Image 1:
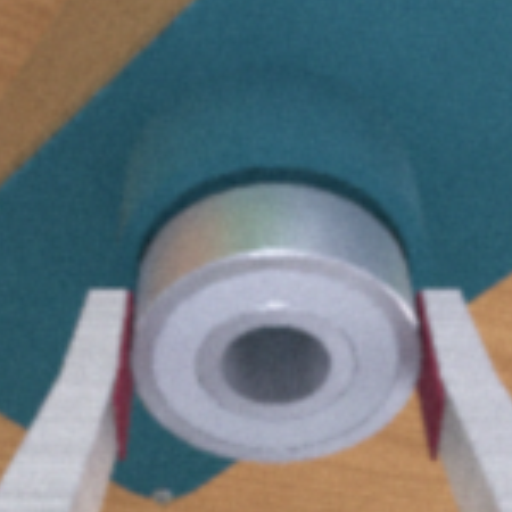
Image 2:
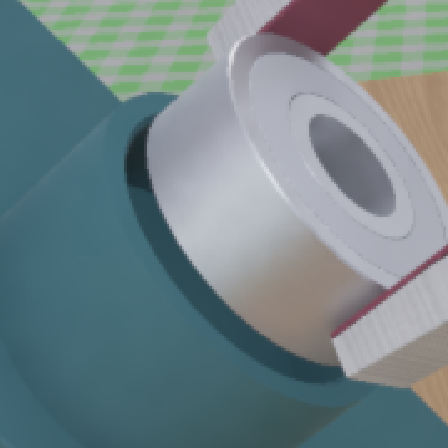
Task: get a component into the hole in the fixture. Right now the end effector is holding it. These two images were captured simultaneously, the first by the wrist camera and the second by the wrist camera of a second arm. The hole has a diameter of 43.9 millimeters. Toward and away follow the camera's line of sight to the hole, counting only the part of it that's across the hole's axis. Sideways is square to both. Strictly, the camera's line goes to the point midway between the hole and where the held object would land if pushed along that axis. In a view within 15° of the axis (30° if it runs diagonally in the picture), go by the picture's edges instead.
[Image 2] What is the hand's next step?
It's lined up and straight, so push it straight in.
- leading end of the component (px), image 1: [272, 293]
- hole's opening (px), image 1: [272, 279]
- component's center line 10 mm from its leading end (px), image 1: [274, 337]
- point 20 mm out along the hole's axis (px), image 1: [276, 369]
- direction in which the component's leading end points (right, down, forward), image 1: [0.00, -0.54, 0.84]
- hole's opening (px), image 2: [255, 246]
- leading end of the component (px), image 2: [271, 232]
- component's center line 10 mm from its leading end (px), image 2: [321, 191]
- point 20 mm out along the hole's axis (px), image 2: [356, 162]
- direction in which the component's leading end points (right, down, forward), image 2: [-0.74, 0.51, 0.44]
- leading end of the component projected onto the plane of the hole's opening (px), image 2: [255, 246]
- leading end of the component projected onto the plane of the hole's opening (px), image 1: [272, 279]
